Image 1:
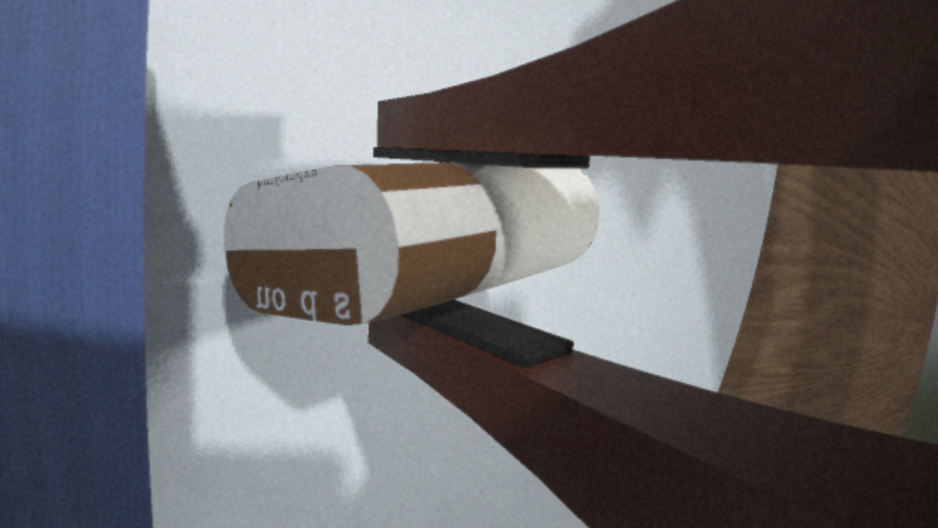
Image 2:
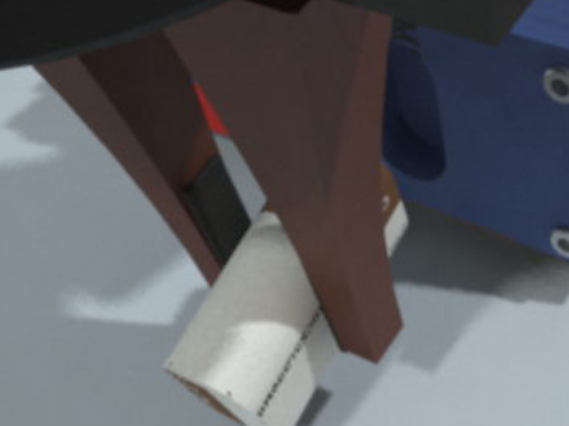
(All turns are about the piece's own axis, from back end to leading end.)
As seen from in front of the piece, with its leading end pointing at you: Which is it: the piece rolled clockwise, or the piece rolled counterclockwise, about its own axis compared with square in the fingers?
Counterclockwise
